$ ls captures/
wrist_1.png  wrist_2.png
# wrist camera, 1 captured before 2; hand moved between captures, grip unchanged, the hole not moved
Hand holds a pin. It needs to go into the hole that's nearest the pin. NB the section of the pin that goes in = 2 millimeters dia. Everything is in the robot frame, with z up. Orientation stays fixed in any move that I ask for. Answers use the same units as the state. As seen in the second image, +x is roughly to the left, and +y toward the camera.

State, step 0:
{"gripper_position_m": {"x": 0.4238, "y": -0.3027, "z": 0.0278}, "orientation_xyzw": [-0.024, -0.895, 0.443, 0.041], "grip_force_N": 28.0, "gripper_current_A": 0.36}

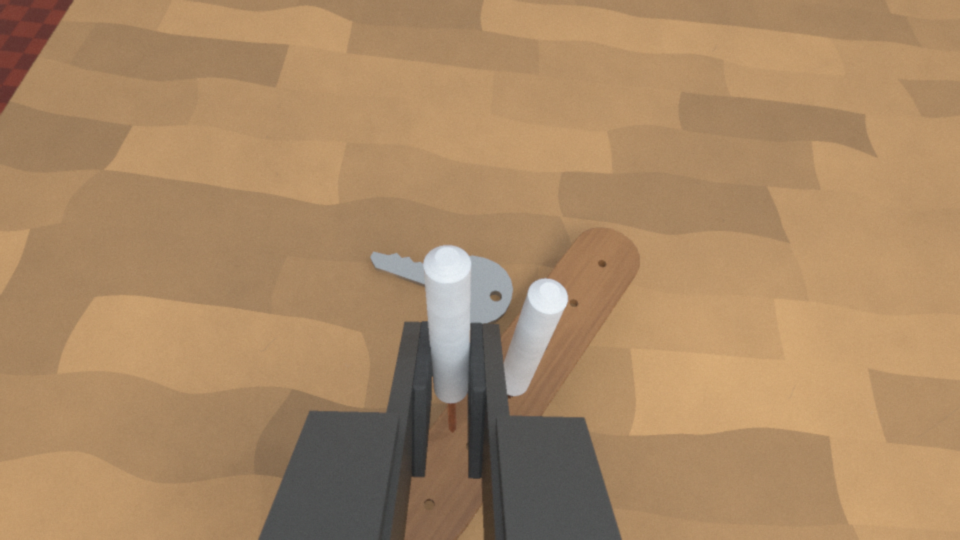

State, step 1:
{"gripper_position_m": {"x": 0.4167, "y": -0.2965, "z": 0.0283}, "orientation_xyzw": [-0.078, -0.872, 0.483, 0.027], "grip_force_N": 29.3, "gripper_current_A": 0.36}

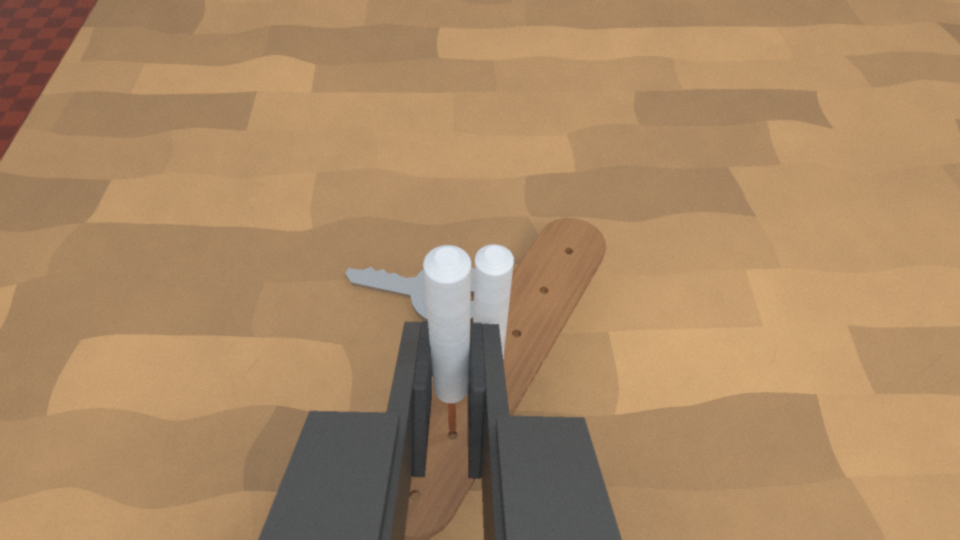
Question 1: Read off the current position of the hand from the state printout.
{"x": 0.4167, "y": -0.2965, "z": 0.0283}
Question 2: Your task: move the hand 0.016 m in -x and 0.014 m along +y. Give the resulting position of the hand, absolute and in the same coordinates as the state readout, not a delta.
{"x": 0.4007, "y": -0.2825, "z": 0.0283}
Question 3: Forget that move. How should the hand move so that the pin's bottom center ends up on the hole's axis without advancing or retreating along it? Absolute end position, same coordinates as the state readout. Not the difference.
{"x": 0.4167, "y": -0.2962, "z": 0.0283}
